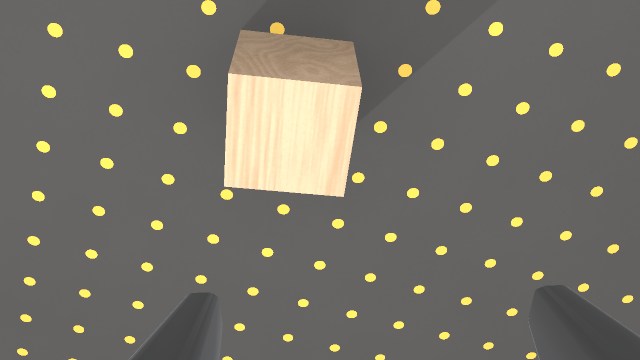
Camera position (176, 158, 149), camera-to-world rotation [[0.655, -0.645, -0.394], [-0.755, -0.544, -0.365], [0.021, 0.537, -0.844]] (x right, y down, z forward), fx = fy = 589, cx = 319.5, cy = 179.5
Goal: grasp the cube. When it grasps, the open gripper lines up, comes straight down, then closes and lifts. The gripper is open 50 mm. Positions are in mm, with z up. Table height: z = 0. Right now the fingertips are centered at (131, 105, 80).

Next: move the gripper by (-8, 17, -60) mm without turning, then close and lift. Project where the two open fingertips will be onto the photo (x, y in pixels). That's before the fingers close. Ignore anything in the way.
(175, 117) and (382, 114)

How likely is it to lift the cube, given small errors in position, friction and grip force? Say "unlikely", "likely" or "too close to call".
likely

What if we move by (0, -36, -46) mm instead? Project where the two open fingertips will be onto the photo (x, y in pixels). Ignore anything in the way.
(361, 245) and (562, 241)

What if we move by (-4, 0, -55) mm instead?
(238, 156) and (445, 152)

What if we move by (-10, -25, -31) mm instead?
(302, 287) and (521, 283)

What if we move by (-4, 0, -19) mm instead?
(218, 253) and (481, 248)
